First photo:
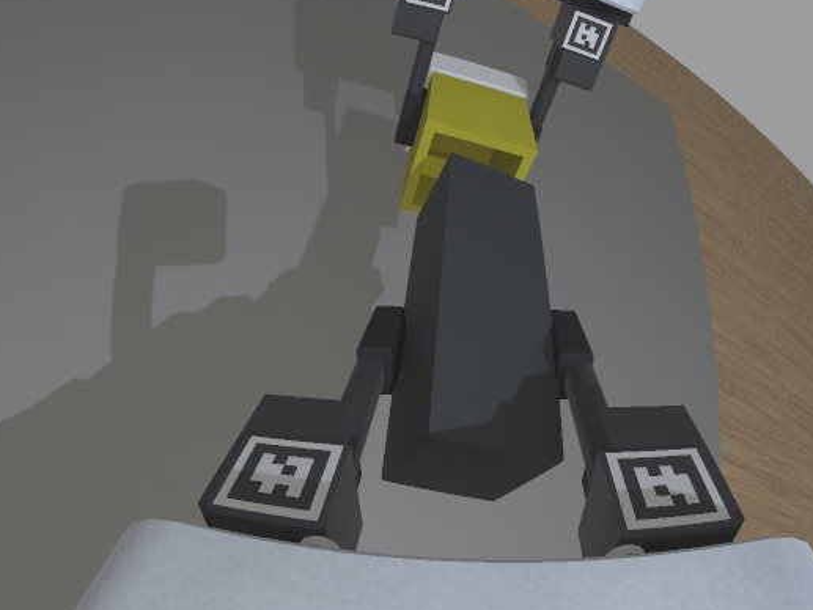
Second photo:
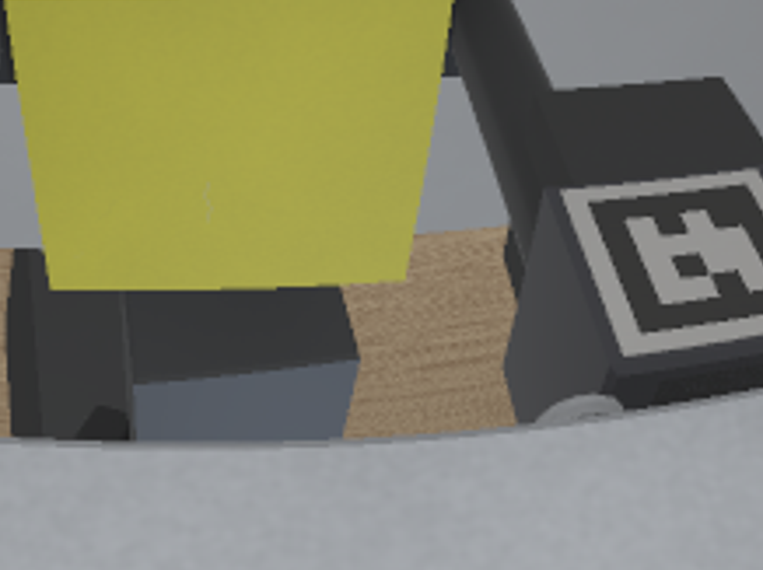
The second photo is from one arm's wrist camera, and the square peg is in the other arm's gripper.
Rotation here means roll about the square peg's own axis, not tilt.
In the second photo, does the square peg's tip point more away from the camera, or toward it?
toward

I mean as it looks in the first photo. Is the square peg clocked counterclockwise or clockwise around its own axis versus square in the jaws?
clockwise
